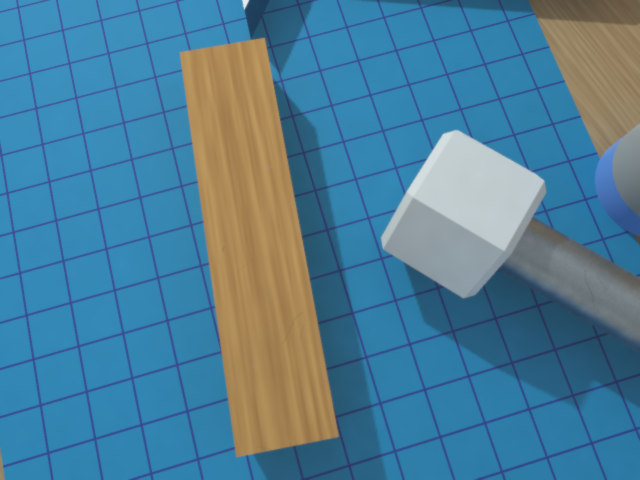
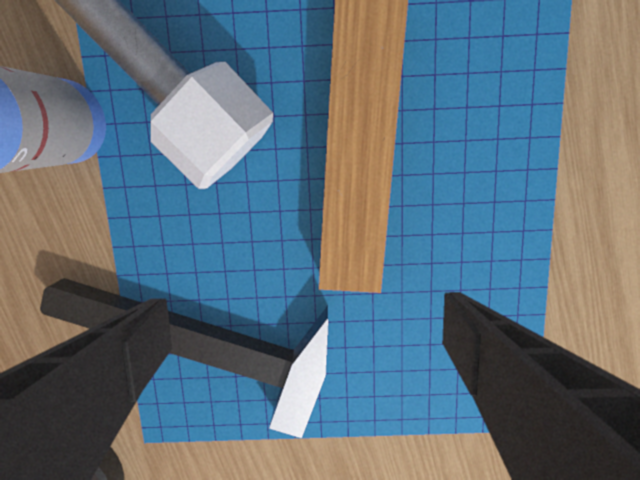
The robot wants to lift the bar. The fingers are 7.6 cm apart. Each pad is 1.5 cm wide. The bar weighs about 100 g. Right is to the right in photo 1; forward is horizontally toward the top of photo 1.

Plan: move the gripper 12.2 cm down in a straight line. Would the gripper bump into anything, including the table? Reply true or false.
false
